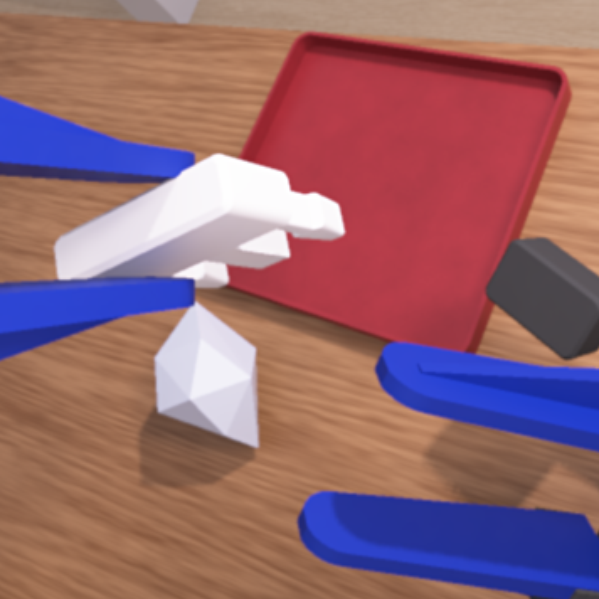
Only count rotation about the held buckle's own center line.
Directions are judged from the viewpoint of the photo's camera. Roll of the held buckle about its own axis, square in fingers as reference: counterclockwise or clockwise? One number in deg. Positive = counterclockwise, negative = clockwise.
20
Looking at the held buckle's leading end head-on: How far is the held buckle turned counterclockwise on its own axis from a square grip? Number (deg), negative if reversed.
-20
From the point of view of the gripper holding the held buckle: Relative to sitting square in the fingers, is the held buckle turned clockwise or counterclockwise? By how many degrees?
20 degrees counterclockwise
